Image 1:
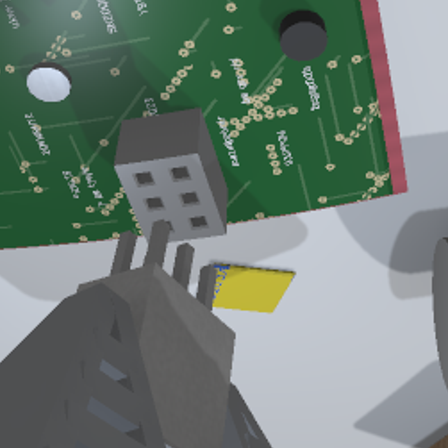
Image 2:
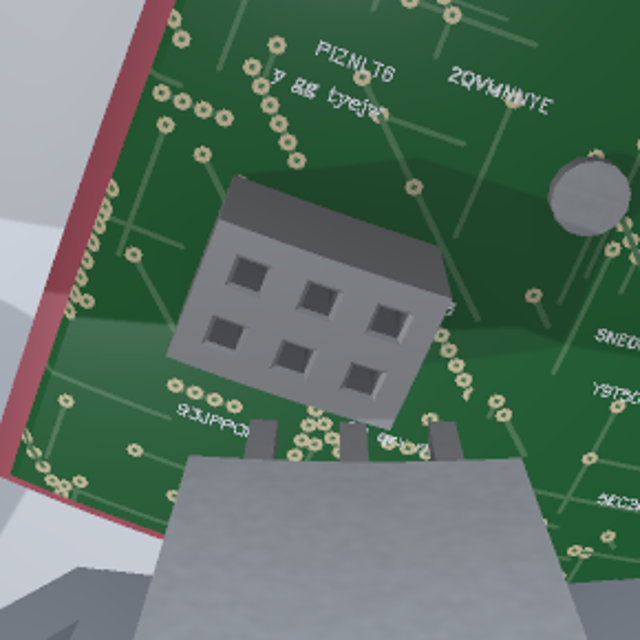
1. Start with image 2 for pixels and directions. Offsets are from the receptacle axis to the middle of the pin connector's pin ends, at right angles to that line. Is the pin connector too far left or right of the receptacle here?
right
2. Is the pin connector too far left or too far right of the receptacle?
right
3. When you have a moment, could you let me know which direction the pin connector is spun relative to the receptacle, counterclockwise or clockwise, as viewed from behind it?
Counterclockwise
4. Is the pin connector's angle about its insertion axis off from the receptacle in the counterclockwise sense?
Yes.
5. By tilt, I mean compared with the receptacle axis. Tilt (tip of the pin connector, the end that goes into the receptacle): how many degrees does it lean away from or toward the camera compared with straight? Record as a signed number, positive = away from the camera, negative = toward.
5°
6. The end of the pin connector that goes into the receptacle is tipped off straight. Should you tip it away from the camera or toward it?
toward
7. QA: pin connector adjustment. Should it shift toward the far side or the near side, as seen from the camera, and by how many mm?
Near side, 2.8 mm
